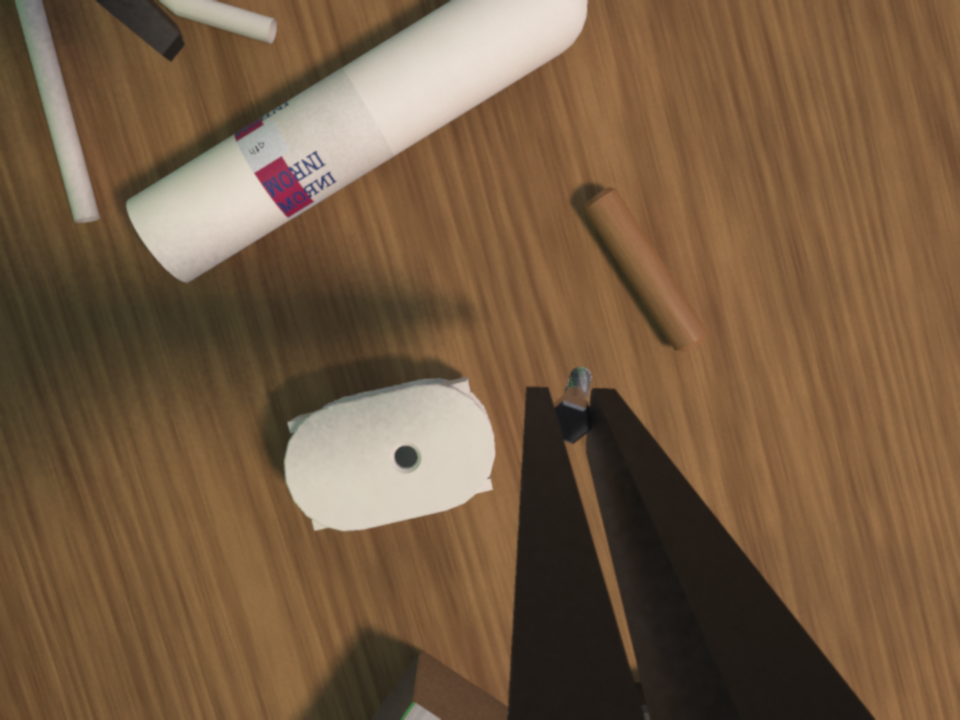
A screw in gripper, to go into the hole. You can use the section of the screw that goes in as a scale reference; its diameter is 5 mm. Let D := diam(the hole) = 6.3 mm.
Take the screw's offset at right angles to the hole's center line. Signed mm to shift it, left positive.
41.6 mm
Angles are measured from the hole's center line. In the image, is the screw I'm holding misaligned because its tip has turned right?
Yes
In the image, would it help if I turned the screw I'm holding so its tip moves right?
No
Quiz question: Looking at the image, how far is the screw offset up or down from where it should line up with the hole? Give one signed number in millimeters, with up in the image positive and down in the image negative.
+23.1 mm
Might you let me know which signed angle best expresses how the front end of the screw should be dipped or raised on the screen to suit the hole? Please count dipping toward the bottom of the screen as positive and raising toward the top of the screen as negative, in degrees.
+12.9°
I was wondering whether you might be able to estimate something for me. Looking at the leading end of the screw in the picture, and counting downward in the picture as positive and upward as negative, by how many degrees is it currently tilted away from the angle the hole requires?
-12.9°
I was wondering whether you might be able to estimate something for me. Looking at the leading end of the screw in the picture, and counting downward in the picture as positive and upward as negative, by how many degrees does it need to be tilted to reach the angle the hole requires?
+12.9°
